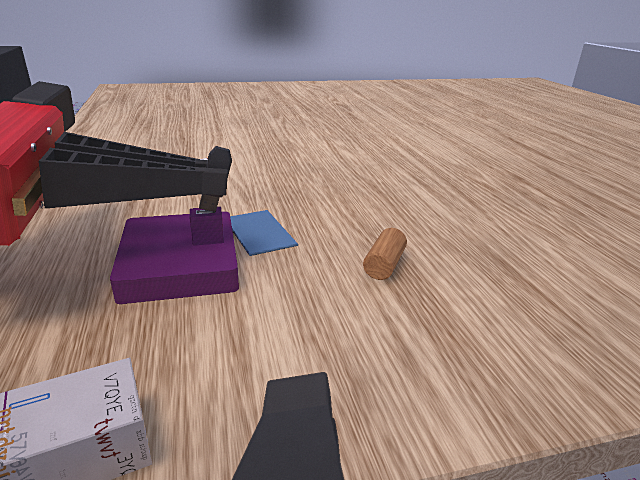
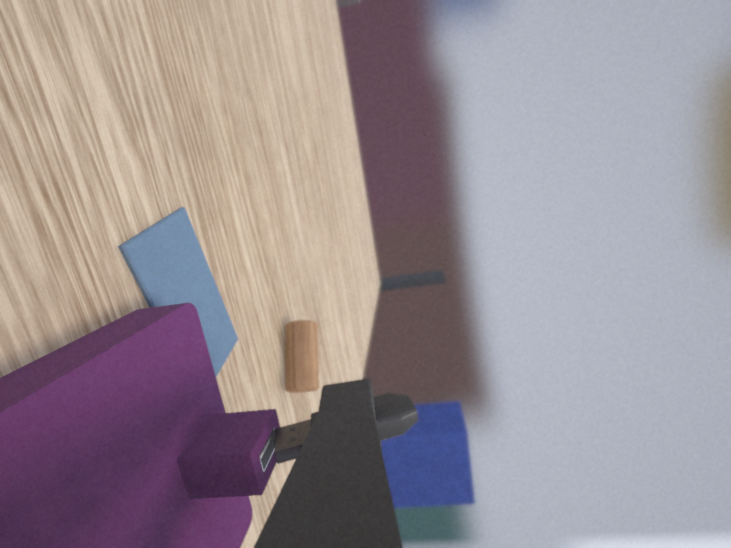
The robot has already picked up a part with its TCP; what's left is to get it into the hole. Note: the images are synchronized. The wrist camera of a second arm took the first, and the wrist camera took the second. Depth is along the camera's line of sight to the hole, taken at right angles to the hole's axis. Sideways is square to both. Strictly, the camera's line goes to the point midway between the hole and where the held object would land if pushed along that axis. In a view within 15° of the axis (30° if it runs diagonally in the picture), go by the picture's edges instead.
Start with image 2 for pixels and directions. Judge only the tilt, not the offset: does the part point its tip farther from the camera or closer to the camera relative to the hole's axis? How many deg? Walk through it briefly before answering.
If it were straight, the part would be seen about 68° from end-on
It's seen about 82° from end-on
Its tail end leans 82 - 68 = 14° farther from the camera, so its tip points closer to the camera
Final answer: Closer, 14°
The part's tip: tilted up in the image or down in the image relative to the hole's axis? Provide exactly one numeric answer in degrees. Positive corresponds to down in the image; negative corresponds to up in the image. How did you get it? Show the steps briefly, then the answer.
Tip at (276, 445)
30 mm back along its center line: (368, 420)
If it were straight, that would be at (369, 438)
The difference has a component of 19.5 px up in the image
At about 3.42 px/mm, that's 19.5 / 3.42 = 5.7 mm
Its tail end leans asin(5.7 / 30) = 11° that way, so its tip points down in the image
Final answer: 11
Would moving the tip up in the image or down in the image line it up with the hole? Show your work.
Tip at (276, 445), hole at (269, 448)
Gap along the axis ≈ 1.9 mm
Pushed straight in, it lands at (270, 446)
Its miss has a component of 2.7 px up in the image
Scale that way ≈ 3.5 px/mm
Offset = 2.7 / 3.5 = 0.8 mm
Final answer: Down
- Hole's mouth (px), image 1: (205, 211)
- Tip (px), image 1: (207, 209)
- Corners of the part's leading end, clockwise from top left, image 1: (198, 206), (215, 209), (215, 212), (198, 208)
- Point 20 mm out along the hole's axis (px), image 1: (203, 185)
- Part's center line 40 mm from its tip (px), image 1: (220, 156)
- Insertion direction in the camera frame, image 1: [-0.03, 0.87, 0.48]
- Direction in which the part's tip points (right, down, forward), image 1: [-0.32, 0.86, 0.39]
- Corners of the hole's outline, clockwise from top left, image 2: (273, 429), (277, 442), (263, 470), (260, 456)
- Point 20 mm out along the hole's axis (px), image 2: (331, 444)
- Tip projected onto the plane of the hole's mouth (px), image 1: (207, 211)
